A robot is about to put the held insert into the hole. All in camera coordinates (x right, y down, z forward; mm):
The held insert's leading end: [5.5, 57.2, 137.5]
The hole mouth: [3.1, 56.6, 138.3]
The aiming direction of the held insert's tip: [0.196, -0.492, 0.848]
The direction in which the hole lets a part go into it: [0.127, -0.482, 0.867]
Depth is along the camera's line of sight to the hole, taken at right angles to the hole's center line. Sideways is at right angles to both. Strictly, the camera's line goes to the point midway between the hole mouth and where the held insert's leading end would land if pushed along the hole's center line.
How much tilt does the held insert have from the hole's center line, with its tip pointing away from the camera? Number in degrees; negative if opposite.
-1

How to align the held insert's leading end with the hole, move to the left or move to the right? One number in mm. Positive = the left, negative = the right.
2.5

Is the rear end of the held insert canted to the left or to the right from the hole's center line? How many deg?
left, 4°
